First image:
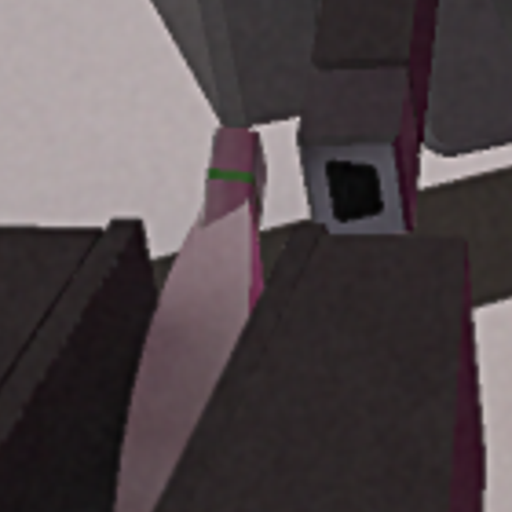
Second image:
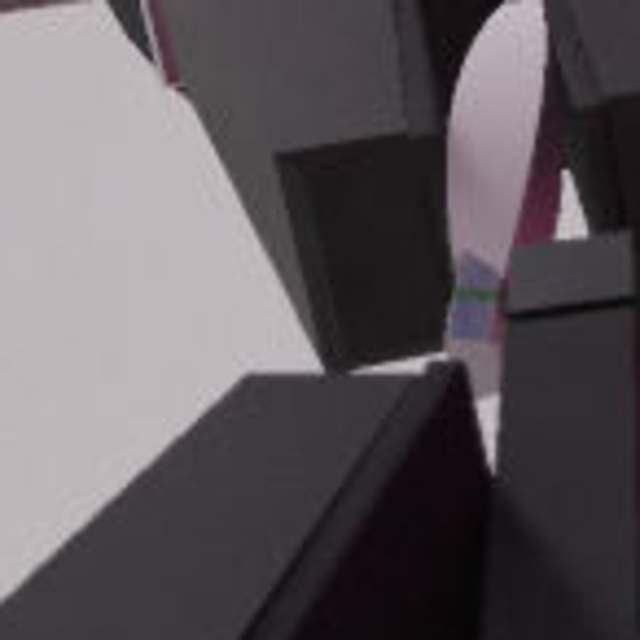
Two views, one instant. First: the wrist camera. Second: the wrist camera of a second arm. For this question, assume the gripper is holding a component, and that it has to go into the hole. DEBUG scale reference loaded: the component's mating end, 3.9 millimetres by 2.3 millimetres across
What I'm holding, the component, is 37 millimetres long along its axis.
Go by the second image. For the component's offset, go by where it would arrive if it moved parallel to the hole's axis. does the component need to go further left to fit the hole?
no
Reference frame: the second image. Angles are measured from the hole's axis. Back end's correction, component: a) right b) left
b
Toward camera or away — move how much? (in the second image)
4 mm toward the camera.
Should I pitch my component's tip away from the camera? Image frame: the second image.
No.
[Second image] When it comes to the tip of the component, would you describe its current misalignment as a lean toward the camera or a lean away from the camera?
Away
